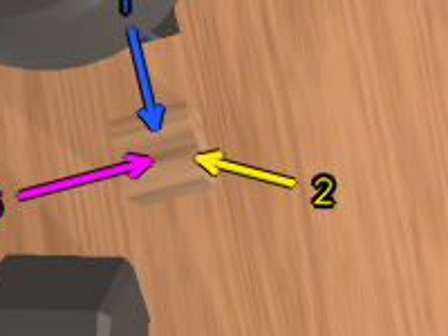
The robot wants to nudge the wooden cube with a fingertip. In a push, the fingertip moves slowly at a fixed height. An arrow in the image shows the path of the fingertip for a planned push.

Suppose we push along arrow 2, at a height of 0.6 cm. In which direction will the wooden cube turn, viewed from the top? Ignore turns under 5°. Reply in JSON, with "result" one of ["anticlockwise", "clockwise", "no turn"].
{"result": "no turn"}
